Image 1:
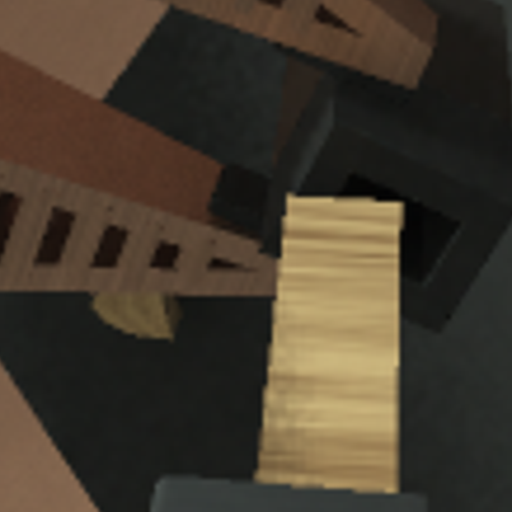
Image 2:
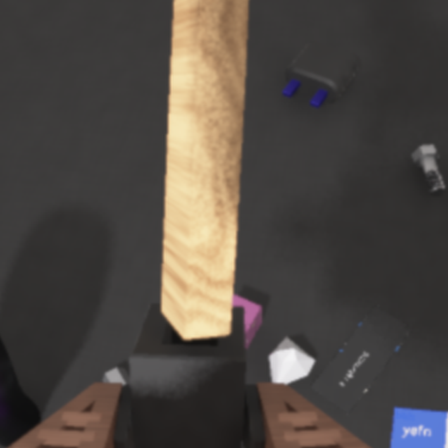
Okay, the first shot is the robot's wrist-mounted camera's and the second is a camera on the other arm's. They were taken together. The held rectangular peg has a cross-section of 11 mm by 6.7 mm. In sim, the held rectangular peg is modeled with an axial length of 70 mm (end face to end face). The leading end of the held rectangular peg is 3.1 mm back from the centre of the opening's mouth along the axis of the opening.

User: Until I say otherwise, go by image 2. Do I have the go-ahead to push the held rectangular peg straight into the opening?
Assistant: No. Swing the held rectangular peg's tail end 2.3 degrees to the left, pivoting on its tip. Turn it 23.2 degrees clockwise, as seen from its tail end. Move the held rectangular peg 5 mm away from the viewer. Then guide it straight in.
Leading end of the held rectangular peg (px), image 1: (341, 229)
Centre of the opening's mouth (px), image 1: (388, 230)
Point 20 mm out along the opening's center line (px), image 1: (385, 332)
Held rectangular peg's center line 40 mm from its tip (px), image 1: (326, 474)
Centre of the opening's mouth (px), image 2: (192, 328)
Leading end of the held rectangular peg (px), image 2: (194, 322)
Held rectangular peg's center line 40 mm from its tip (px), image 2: (207, 45)
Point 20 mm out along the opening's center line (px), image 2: (193, 203)
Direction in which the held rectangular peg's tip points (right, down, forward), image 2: [-0.05, 0.99, 0.14]
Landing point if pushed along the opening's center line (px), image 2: (193, 341)
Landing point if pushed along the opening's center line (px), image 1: (342, 215)
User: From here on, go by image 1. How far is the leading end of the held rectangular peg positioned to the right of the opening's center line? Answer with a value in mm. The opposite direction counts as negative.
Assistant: -5
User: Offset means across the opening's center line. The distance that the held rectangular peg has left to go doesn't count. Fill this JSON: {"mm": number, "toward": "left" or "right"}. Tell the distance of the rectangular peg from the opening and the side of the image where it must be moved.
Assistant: {"mm": 5, "toward": "right"}
